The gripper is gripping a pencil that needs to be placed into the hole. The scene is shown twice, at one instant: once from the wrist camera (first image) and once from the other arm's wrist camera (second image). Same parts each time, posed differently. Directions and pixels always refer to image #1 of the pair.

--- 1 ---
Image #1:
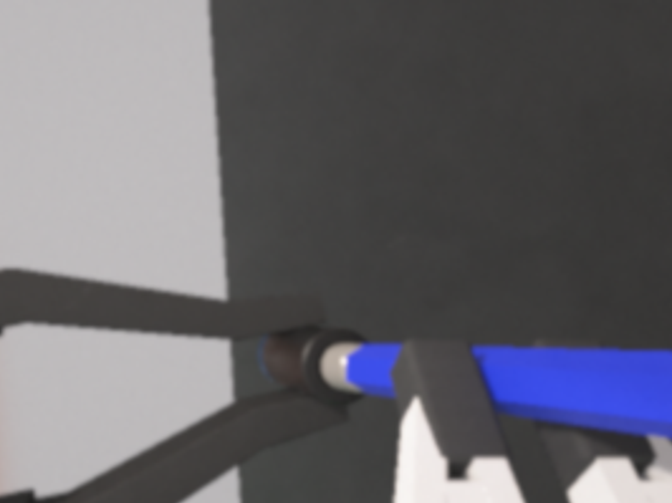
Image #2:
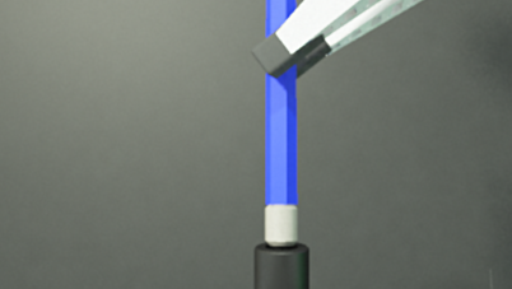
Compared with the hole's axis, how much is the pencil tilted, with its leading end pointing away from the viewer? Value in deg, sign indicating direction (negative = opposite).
-6
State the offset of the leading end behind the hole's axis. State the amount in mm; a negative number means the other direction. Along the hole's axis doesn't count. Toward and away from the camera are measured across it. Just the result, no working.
0

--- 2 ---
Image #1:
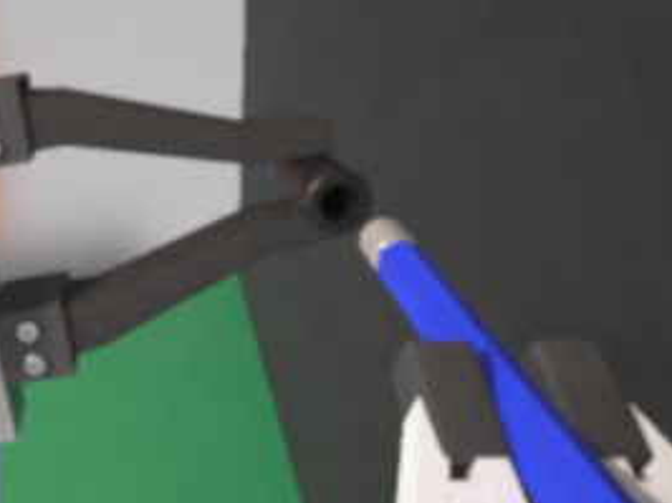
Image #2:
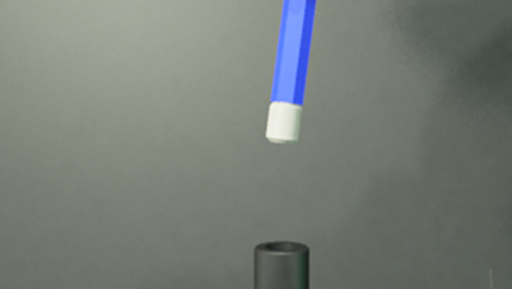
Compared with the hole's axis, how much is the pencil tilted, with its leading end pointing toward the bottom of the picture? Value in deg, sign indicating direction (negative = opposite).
-7
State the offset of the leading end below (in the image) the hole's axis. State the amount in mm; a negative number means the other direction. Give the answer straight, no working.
0

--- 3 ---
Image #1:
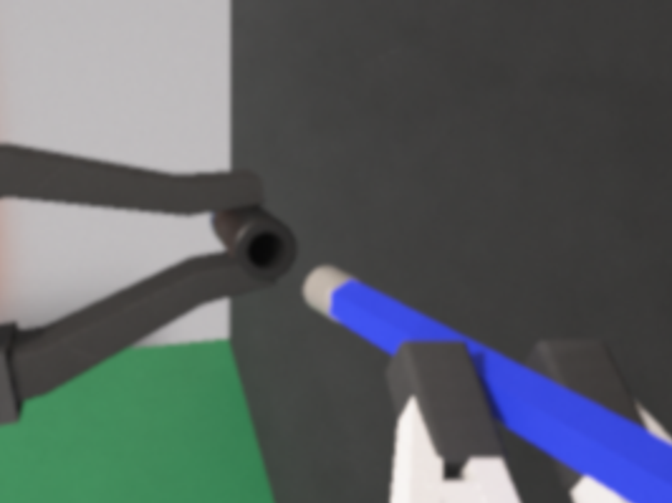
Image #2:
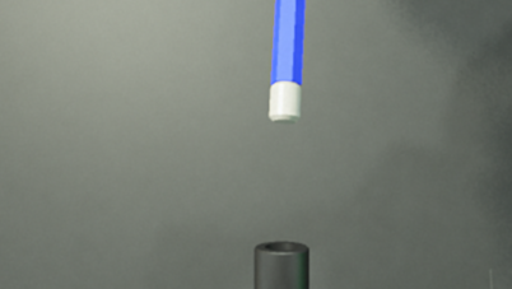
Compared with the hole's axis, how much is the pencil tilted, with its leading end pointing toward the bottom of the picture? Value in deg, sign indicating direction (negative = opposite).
-1
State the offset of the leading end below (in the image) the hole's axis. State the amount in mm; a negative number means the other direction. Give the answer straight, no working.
0

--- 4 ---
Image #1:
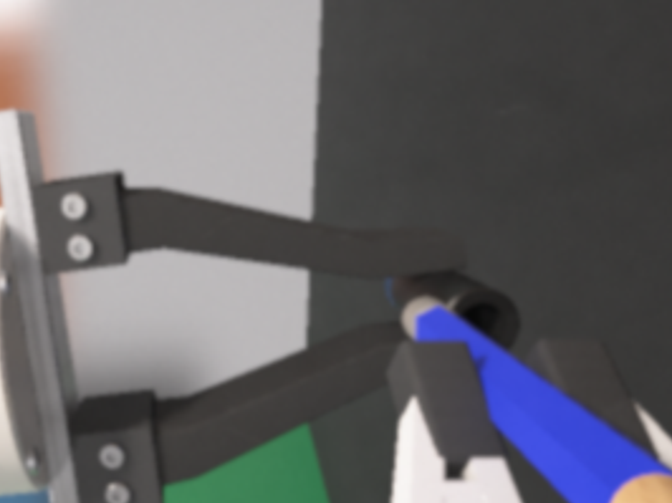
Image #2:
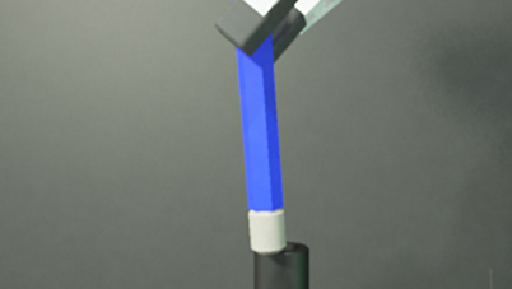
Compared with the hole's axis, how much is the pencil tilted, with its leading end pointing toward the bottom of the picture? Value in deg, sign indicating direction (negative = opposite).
3
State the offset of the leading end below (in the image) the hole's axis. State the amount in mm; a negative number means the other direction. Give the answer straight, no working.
-1

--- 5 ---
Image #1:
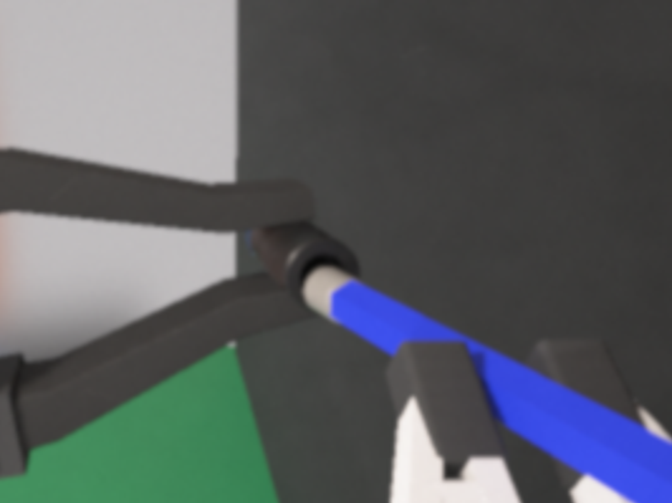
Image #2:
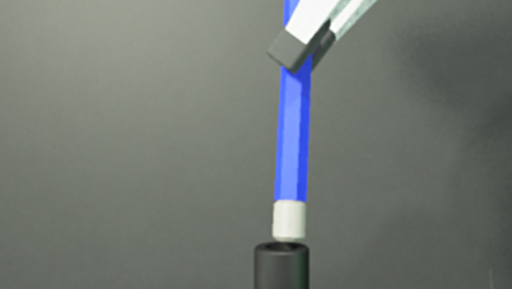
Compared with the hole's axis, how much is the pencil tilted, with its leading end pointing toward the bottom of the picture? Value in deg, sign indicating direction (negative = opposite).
-1
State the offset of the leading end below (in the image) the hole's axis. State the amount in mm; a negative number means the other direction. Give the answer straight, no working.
2

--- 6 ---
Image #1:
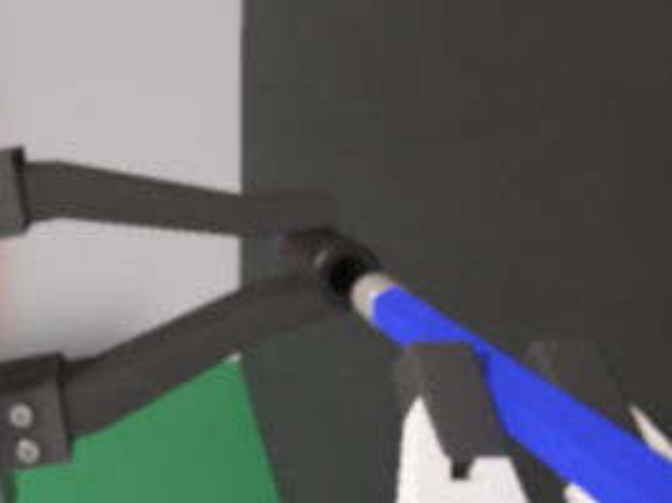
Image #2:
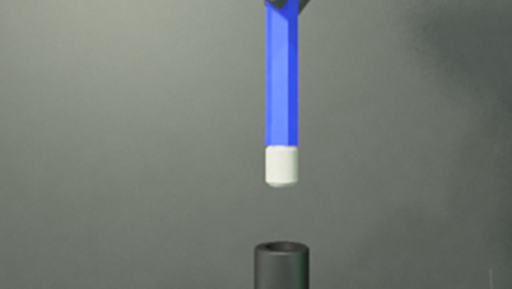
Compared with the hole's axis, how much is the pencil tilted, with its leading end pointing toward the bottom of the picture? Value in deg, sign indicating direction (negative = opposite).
0
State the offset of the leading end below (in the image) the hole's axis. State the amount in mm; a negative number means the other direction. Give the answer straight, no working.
0
